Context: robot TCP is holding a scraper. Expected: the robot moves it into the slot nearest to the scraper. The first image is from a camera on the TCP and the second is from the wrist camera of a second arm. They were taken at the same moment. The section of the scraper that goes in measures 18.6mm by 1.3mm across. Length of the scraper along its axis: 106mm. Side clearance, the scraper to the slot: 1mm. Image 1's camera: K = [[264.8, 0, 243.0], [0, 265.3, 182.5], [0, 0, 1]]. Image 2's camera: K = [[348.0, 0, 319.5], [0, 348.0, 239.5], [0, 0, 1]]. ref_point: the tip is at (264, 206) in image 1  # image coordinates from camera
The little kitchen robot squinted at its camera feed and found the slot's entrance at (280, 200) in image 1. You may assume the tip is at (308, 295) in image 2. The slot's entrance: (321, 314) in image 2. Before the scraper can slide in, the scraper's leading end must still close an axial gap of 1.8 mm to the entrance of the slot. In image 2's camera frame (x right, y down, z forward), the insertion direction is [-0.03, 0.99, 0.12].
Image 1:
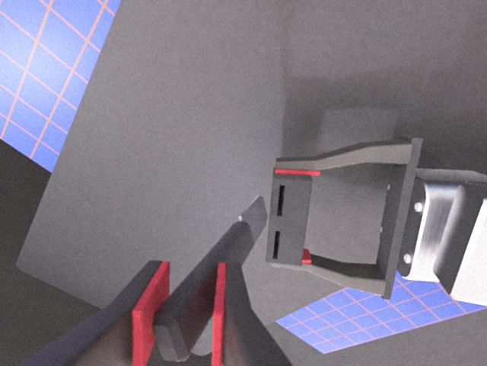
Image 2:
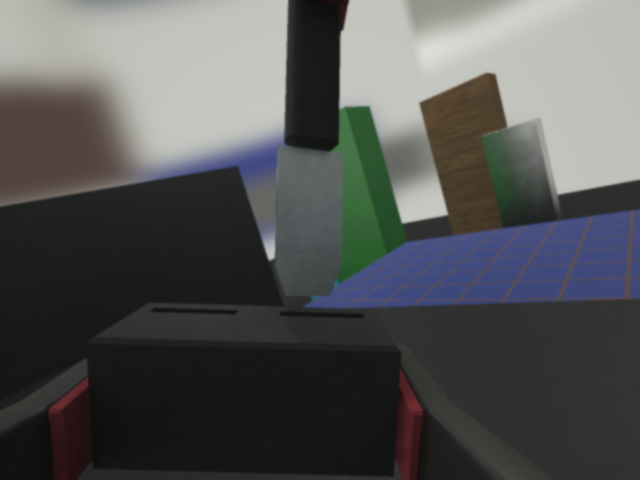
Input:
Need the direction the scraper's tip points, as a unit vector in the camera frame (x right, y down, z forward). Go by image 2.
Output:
[-0.02, 1.00, -0.08]

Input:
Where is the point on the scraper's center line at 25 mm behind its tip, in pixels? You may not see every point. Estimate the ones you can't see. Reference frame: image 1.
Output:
(253, 221)

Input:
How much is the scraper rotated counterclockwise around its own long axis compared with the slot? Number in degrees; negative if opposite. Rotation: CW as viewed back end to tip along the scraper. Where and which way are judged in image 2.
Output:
18

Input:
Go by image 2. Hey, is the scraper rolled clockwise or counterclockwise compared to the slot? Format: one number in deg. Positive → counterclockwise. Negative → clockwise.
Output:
18

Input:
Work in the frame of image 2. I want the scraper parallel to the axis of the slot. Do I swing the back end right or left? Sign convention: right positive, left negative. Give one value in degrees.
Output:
1

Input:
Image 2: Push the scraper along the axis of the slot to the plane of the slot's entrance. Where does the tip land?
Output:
(307, 302)

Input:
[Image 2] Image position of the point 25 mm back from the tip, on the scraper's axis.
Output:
(310, 204)

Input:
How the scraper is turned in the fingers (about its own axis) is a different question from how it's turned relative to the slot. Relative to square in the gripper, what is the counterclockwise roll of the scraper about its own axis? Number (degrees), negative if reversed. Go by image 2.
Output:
18

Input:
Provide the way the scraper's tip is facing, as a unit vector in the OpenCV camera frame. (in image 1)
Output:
[0.32, -0.26, 0.91]

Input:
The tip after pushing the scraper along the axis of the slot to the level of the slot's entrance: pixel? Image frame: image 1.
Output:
(265, 205)

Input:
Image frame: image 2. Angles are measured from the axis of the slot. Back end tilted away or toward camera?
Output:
away

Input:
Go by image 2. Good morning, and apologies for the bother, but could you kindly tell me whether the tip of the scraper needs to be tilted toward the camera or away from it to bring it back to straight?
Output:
Away

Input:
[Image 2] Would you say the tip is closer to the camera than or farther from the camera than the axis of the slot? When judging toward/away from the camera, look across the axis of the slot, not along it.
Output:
Farther

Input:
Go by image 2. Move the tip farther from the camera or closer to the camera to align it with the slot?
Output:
Closer
